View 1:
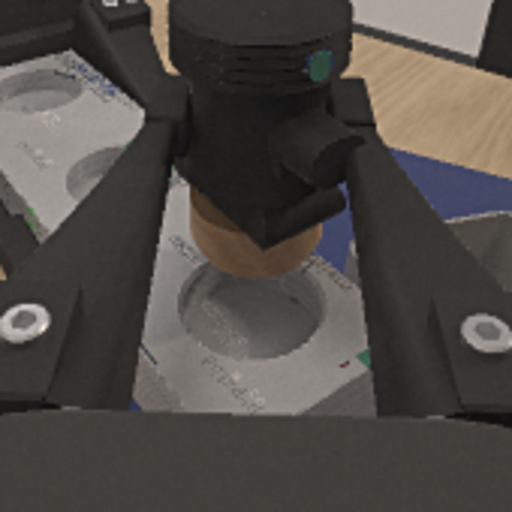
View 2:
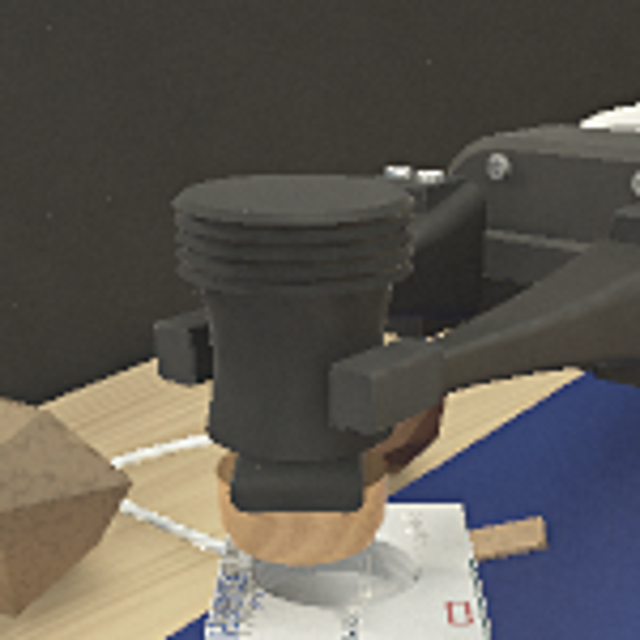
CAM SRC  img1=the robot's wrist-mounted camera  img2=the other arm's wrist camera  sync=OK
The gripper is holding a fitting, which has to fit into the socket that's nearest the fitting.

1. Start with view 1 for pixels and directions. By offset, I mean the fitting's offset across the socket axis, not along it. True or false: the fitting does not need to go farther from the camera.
True

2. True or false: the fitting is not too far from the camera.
False
